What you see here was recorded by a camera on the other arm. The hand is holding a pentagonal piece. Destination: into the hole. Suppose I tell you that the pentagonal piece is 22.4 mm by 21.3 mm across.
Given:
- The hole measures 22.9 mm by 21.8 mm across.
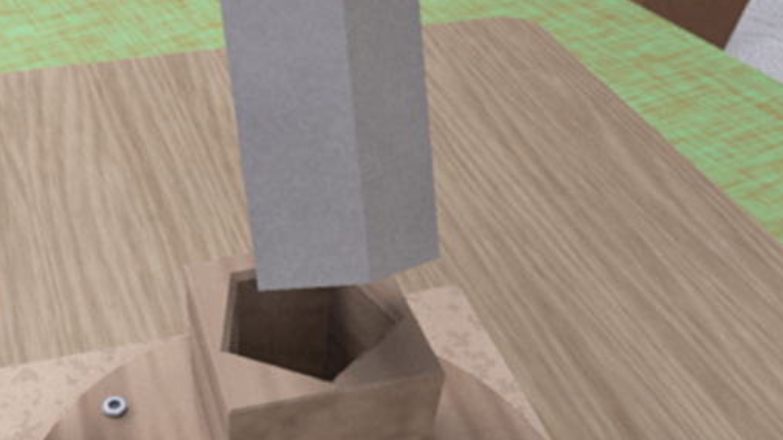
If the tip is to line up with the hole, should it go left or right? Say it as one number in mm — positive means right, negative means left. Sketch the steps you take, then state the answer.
Tip at [340, 270], hole at [304, 313]
Gap along the axis ≈ 10.3 mm
Pushed straight in, it lands at [334, 328]
Its miss has a component of 31.3 px right
Scale that way ≈ 7.6 px/mm
Offset = 31.3 / 7.6 = 4.1 mm
Final answer: -4.1
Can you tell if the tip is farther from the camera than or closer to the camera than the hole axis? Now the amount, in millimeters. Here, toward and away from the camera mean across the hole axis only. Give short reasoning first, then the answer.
Tip at [340, 270], hole at [304, 313]
Gap along the axis ≈ 10.3 mm
Pushed straight in, it lands at [334, 328]
Its miss has a component of 13.1 px closer to the camera
Scale that way ≈ 5.23 px/mm
Offset = 13.1 / 5.23 = 2.5 mm
Final answer: closer, 2.5 mm
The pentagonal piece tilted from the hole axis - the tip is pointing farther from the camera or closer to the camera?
closer
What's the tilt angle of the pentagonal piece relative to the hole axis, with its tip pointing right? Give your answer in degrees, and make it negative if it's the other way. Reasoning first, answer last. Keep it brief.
Tip at [340, 270]
20 mm back along its center line: [322, 105]
If it were straight, that would be at [354, 131]
The difference has a component of 33.2 px left
At about 9.02 px/mm, that's 33.2 / 9.02 = 3.7 mm
Its back end leans asin(3.7 / 20) = 11° that way, so its tip points right
Final answer: 11
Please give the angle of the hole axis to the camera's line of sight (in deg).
46°
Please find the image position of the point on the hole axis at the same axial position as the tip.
[308, 255]
